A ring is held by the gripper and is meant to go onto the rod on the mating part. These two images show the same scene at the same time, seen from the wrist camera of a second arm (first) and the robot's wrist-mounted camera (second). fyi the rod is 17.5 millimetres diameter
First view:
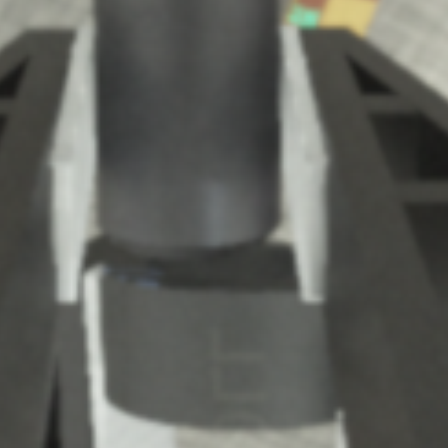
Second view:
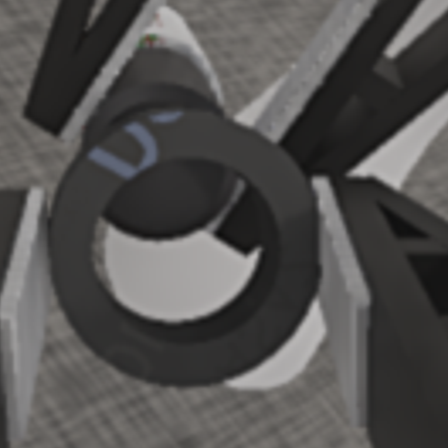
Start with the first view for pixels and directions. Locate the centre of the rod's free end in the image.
(188, 237)

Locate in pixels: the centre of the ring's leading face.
(239, 262)

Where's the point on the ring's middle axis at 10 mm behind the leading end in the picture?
(240, 365)

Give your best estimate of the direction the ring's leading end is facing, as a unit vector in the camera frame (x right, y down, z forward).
[-0.01, -1.00, 0.02]

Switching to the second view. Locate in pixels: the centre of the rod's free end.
(159, 165)

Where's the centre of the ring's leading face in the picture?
(175, 234)

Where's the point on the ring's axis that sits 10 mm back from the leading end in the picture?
(185, 247)

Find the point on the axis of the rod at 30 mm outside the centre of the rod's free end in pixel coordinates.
(169, 225)

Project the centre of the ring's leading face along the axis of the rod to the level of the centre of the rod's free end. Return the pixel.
(173, 227)

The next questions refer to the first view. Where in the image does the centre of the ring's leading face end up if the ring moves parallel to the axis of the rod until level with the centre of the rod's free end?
(239, 223)

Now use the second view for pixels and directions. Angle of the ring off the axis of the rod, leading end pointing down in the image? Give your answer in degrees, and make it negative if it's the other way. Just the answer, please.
+5

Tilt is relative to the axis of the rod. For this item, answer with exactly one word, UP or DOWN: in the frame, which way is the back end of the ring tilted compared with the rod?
UP

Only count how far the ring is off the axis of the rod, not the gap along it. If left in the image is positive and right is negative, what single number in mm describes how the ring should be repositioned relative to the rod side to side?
+1.5 mm

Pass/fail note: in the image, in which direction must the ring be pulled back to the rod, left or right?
Left

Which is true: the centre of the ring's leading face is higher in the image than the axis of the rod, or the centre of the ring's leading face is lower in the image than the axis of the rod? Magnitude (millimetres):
lower, 6.7 mm
